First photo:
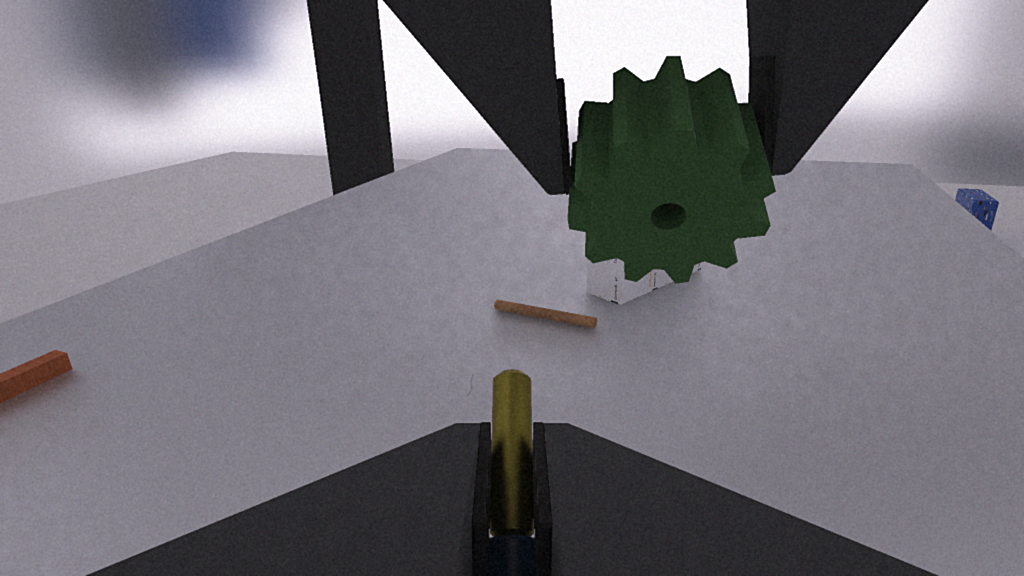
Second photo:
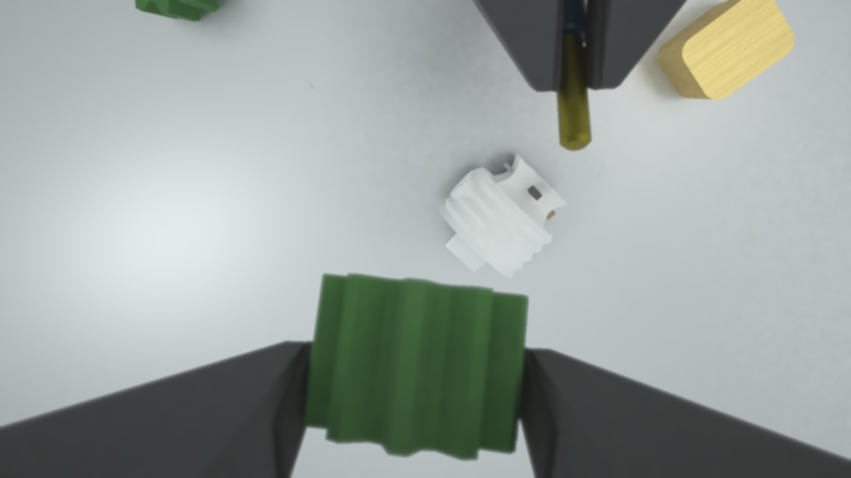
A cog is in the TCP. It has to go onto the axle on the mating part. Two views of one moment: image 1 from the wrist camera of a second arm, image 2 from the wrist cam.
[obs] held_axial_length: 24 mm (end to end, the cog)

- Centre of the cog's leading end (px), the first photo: [668, 216]
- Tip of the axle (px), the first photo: [511, 374]
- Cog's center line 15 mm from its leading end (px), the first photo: [663, 165]
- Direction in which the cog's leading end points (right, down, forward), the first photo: [-0.10, 0.74, -0.66]
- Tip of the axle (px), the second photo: [575, 145]
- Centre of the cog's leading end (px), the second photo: [426, 287]
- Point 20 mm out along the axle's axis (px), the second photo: [582, 243]
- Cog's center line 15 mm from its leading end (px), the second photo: [416, 374]
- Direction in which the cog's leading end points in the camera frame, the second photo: [0.11, -0.98, 0.16]
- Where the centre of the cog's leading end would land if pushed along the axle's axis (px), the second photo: [430, 140]
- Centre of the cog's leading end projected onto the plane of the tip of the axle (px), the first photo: [694, 363]

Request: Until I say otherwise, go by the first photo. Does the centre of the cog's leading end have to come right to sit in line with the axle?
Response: No

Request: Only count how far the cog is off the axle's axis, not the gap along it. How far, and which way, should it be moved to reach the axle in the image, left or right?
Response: 28.4 mm left

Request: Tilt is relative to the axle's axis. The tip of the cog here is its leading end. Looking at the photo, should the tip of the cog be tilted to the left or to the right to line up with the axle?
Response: To the right.

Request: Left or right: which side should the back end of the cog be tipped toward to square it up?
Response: Left

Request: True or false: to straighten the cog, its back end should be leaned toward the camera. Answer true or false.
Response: true

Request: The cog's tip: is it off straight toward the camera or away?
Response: Toward, by 9°.

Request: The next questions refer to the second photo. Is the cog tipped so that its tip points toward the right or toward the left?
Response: Its tip points toward the right.

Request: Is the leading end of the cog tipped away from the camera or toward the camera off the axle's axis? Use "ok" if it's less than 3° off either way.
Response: Toward

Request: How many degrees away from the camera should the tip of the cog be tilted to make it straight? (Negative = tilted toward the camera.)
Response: 8°
